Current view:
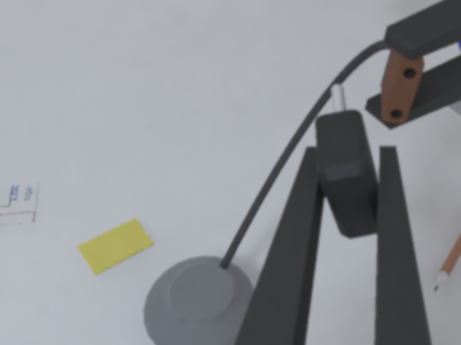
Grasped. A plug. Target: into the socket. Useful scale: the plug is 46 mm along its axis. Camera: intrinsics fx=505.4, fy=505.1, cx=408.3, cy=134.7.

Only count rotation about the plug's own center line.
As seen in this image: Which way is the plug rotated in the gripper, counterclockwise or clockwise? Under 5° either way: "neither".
counterclockwise
